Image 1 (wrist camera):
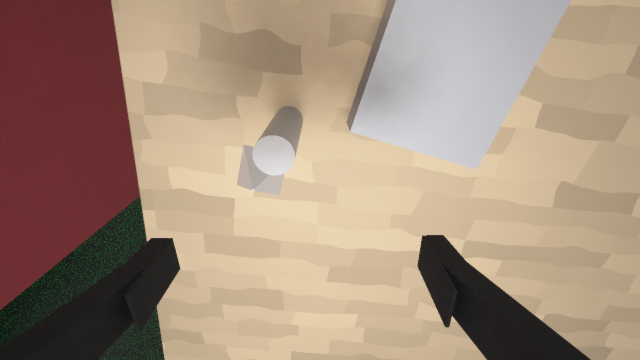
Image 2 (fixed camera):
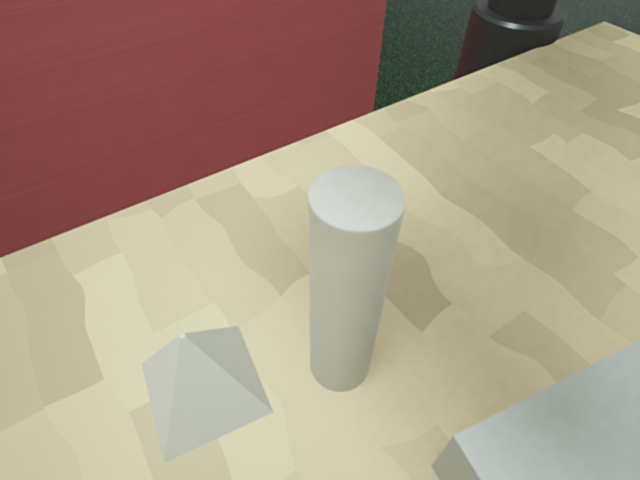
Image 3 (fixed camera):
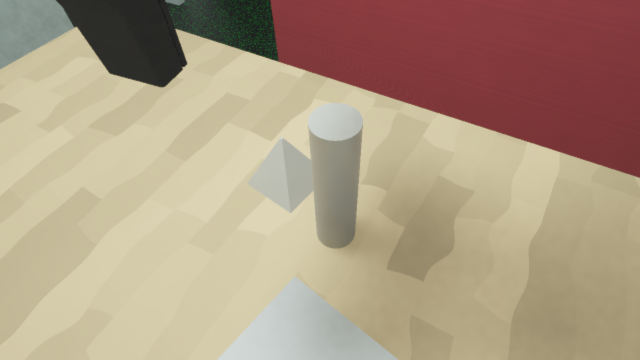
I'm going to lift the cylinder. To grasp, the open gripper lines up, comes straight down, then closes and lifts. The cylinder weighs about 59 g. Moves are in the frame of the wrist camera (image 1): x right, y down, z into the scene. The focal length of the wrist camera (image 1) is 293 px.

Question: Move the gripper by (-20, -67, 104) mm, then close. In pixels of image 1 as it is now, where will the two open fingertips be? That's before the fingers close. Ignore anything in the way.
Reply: (215, 136) and (349, 134)

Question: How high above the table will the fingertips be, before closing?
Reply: 62 mm

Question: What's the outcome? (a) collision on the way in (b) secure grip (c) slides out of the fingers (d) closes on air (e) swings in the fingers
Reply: b

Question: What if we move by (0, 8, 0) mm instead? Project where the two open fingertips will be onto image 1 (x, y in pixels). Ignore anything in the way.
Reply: (177, 272) and (419, 270)

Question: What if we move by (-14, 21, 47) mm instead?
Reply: (191, 268) and (368, 266)

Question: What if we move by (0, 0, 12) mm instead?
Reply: (189, 247) and (410, 244)

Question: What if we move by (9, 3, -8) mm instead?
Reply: (188, 265) and (447, 262)

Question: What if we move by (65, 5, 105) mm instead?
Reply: (323, 226) and (456, 225)

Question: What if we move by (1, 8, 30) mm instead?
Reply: (205, 253) and (401, 251)

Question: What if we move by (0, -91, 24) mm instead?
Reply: (199, 66) and (403, 64)
